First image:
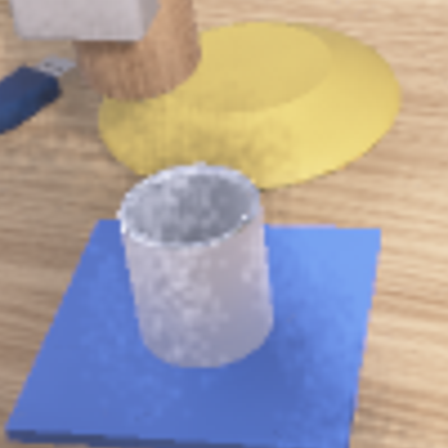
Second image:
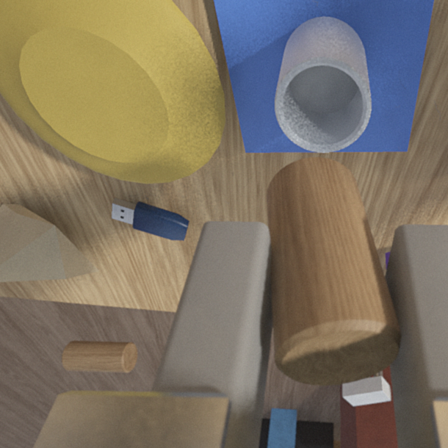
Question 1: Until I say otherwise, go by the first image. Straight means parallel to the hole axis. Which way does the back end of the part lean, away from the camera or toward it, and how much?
Toward the camera, 7.9 degrees.
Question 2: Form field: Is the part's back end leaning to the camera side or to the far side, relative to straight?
The back end leans 7.9° to the camera side.
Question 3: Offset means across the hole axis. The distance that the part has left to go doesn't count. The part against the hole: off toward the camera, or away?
away
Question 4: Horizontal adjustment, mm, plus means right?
5.3 mm
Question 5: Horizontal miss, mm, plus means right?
-5.3 mm
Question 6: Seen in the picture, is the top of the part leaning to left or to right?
left
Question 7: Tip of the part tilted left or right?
Right
